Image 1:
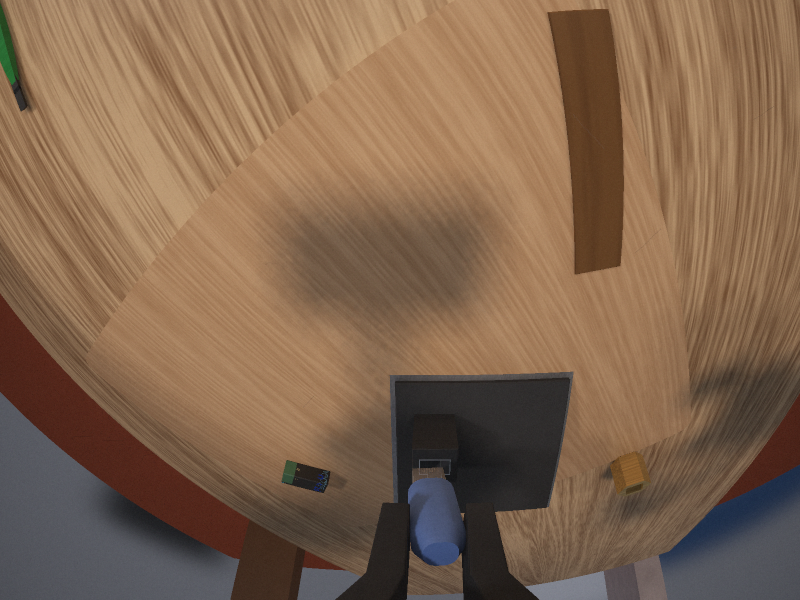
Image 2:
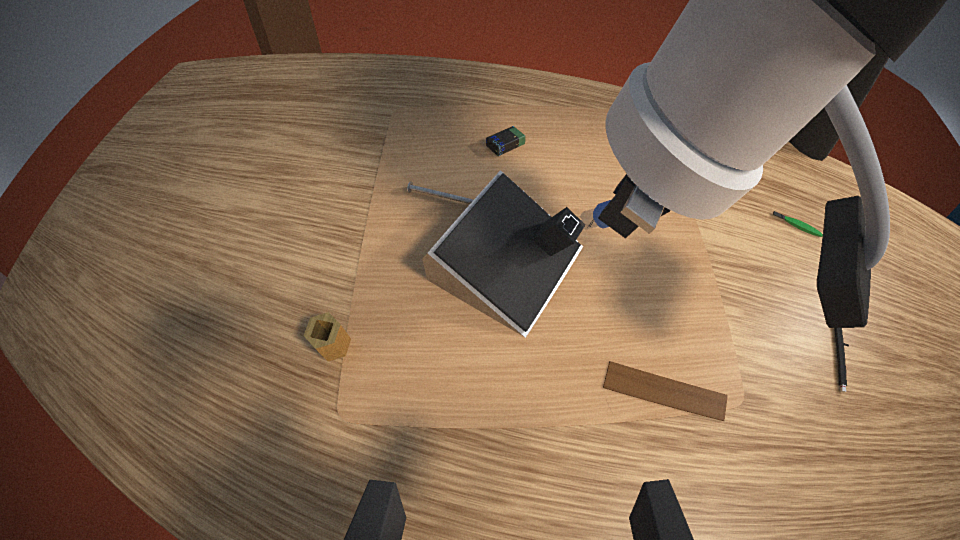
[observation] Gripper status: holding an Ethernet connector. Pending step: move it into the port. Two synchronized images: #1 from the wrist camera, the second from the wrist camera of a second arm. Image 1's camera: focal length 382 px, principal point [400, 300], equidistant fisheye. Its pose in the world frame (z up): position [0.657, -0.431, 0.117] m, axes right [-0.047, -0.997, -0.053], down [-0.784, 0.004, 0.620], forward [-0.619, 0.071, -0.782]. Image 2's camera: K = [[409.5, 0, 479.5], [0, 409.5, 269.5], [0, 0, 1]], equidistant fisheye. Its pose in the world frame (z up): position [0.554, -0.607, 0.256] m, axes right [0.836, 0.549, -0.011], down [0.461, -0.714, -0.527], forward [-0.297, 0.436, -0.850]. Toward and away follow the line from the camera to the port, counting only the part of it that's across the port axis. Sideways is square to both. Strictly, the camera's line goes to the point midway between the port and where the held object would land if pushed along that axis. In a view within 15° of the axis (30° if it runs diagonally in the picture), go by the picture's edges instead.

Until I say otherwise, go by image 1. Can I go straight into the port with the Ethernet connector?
Not yet. Tilt the Ethernet connector's back end 4.8 degrees left and 9.1 degrees away from the camera, pivoting on its tip. Move the Ethernet connector 2.8 mm right and 4.1 mm away from the camera. Then push it straight in.
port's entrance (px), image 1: [434, 467]
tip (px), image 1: [427, 475]
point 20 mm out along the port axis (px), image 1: [435, 497]
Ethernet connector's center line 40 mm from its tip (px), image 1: [437, 535]
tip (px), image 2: [586, 220]
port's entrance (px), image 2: [570, 224]
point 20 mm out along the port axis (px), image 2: [588, 213]
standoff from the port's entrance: 10.8 mm
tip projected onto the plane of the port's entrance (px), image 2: [576, 225]
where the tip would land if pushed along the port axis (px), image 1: [427, 459]
